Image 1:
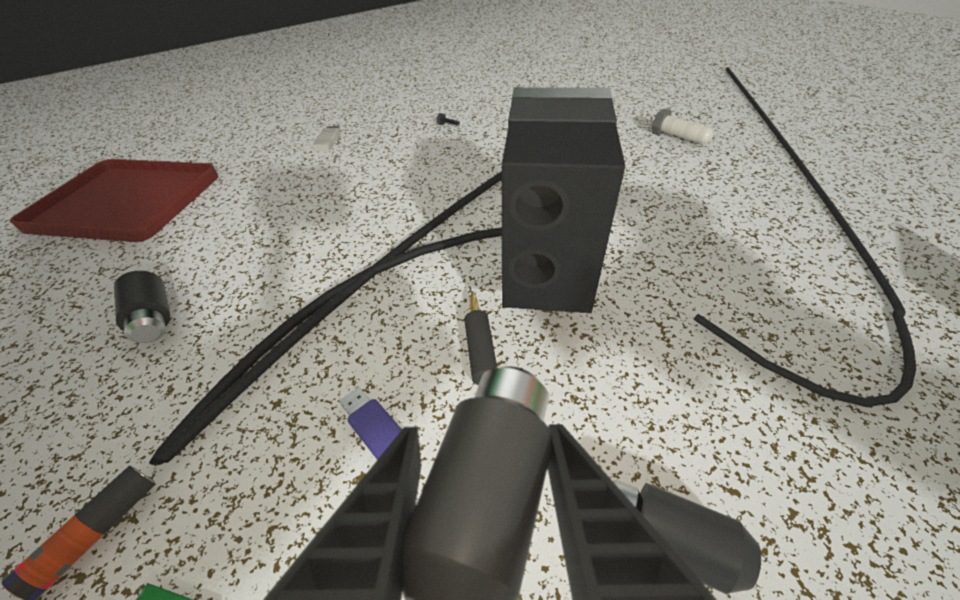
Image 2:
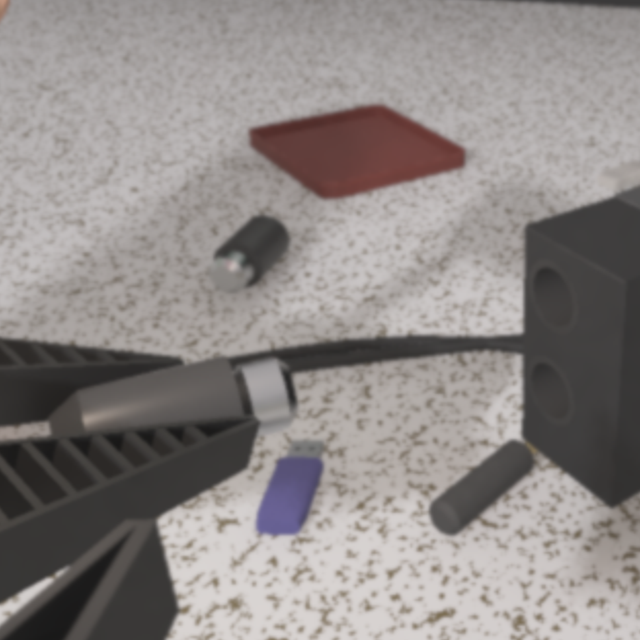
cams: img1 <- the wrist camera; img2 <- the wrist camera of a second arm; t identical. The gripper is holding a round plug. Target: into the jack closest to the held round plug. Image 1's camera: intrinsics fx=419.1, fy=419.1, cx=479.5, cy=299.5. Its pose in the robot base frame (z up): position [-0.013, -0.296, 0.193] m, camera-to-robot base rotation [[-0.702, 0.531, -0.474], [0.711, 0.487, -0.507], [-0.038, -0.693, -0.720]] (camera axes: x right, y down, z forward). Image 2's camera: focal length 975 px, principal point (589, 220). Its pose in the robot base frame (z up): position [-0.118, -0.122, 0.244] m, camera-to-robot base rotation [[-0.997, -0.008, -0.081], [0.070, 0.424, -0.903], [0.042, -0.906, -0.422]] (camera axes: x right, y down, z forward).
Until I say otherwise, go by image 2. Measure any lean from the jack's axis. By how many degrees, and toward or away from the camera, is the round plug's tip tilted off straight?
9 degrees, toward the camera.

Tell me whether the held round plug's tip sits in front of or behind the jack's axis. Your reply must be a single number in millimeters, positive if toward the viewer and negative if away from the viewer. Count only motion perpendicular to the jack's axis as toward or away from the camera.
-2.8

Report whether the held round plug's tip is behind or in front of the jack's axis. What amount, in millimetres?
behind, 2.8 mm

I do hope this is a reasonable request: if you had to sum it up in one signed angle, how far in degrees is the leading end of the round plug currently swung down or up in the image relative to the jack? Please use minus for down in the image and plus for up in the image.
-6°

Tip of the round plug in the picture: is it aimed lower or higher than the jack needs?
lower

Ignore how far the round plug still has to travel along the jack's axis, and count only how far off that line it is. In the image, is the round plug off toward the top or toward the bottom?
Top

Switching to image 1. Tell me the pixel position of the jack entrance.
(539, 206)

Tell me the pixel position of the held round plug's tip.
(517, 380)

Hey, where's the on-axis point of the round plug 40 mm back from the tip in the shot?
(468, 536)

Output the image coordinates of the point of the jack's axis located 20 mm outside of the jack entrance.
(537, 236)

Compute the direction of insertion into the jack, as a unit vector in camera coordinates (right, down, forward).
[0.13, -0.72, 0.68]

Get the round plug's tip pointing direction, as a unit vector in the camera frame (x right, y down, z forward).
[0.31, -0.70, 0.64]

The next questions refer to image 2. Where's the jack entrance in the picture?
(552, 296)

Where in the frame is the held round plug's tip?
(291, 389)

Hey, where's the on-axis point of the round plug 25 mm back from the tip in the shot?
(188, 417)

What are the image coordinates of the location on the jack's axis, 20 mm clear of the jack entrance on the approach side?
(500, 317)

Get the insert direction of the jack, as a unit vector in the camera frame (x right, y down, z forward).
[0.75, -0.25, 0.61]

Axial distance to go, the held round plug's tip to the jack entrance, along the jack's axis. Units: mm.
84.8 mm

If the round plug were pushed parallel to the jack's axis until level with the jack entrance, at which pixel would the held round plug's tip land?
(545, 292)

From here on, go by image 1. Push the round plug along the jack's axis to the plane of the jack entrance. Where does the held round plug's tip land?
(530, 205)
